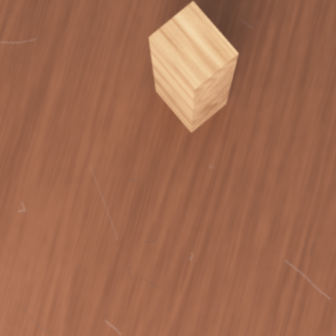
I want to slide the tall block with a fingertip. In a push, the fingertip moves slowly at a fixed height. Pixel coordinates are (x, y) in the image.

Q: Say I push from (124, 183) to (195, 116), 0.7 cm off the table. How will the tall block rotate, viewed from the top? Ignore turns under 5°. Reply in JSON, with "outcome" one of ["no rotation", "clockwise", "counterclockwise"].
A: {"outcome": "counterclockwise"}
